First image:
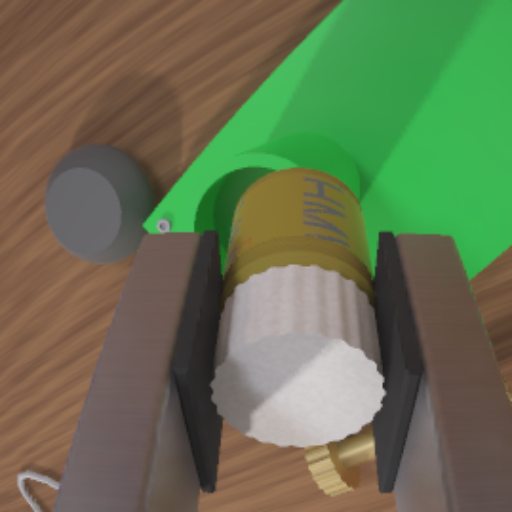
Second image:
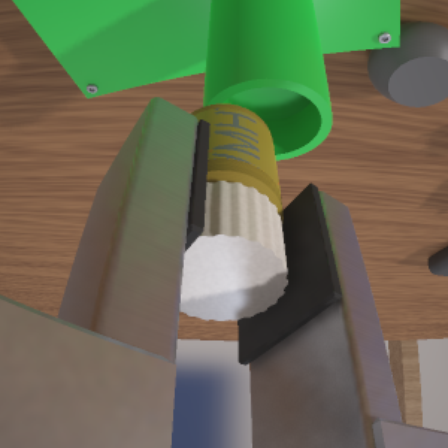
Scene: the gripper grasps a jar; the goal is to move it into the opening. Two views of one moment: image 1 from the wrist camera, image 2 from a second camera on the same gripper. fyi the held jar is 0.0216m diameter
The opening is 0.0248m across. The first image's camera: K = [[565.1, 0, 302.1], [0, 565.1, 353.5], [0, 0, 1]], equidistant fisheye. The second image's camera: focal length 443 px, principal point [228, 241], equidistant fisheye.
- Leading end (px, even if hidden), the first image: [298, 219]
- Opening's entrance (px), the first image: [257, 232]
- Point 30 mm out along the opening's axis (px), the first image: [202, 286]
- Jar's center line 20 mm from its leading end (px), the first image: [298, 293]
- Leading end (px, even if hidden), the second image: [222, 143]
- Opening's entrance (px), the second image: [267, 124]
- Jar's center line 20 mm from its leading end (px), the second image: [221, 201]
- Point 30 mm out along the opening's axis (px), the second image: [270, 245]
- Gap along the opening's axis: 6.4 mm
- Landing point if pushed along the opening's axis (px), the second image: [223, 120]
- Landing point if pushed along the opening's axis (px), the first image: [305, 211]
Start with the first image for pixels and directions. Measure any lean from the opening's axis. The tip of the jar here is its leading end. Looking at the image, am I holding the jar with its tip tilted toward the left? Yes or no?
Yes
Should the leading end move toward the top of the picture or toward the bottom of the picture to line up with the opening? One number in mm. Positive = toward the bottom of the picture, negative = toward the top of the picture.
4.3
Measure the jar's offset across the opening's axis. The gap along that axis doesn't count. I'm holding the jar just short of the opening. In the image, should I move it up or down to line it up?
down
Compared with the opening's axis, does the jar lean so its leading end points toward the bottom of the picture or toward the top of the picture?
Up
